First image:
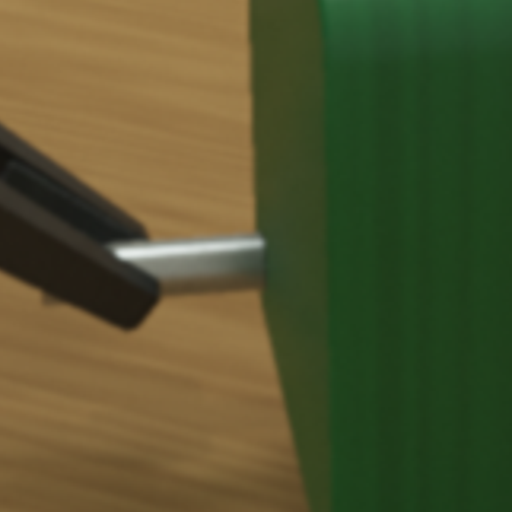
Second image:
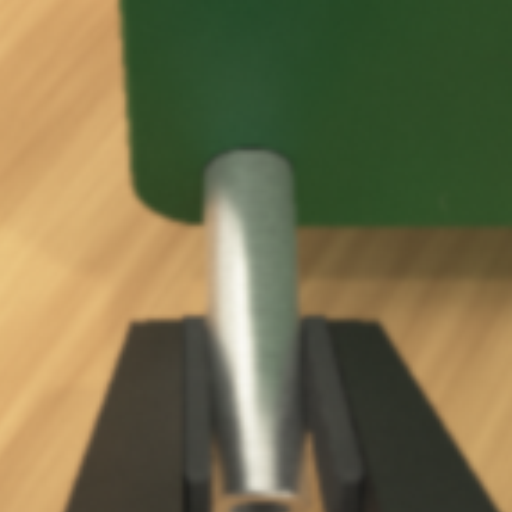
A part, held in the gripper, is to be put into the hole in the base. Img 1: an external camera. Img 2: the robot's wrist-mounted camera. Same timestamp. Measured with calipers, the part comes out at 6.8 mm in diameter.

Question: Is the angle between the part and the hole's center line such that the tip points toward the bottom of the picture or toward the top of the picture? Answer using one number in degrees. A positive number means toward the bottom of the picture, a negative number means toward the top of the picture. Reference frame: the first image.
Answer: 0
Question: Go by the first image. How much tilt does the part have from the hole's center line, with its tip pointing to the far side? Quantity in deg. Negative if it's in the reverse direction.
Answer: 0
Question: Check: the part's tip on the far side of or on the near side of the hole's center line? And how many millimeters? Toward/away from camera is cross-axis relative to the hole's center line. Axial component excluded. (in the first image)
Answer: 0.0 mm
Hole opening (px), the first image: (263, 261)
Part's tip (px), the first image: (261, 261)
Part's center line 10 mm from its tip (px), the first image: (177, 268)
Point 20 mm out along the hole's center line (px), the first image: (93, 274)
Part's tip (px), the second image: (248, 173)
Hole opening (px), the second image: (248, 172)
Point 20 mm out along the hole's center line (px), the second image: (256, 418)
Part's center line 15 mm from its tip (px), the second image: (254, 353)
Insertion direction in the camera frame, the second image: [0.00, -0.84, 0.55]
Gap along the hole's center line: 0.2 mm
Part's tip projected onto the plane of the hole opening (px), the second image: (248, 172)
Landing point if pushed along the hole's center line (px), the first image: (263, 261)
